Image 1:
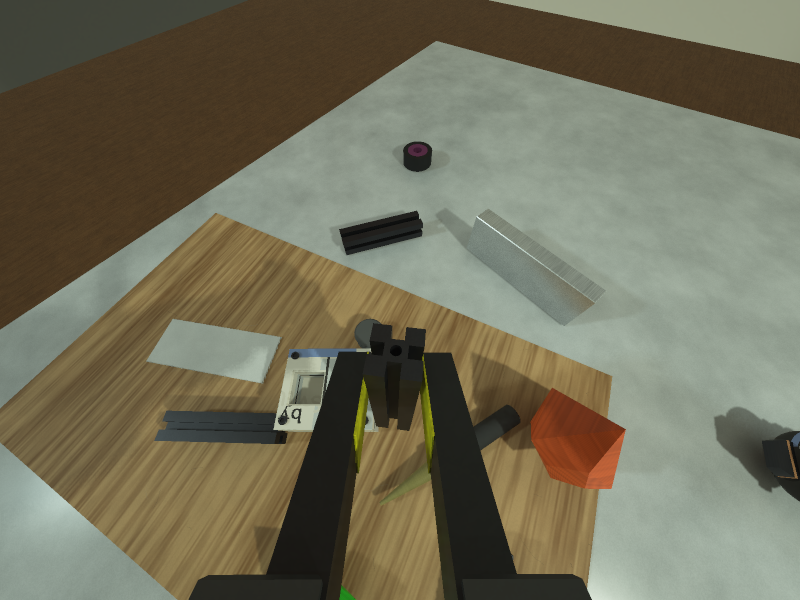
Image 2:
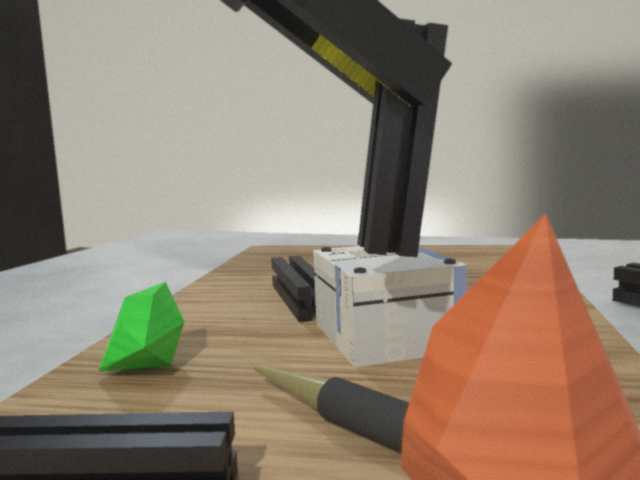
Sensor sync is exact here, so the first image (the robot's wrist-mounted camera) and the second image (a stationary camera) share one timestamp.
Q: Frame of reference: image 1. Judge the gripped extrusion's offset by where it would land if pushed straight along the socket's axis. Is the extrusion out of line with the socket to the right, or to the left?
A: right
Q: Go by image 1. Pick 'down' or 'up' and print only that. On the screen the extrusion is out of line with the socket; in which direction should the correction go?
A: up
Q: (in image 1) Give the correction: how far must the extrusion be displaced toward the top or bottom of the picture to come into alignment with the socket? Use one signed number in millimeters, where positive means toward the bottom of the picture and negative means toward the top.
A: -16.7 mm
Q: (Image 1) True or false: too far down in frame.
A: True
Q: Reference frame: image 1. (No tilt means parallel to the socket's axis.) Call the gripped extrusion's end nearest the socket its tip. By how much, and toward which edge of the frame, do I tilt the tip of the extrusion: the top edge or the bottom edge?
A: 8° toward the top edge
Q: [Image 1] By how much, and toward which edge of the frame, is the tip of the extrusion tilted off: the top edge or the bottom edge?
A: 8° toward the bottom edge
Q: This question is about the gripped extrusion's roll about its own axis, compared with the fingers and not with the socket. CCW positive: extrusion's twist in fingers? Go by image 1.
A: -7°
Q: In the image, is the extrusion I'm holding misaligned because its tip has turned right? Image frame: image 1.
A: No
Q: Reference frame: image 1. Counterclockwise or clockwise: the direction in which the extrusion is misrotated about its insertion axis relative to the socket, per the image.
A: clockwise
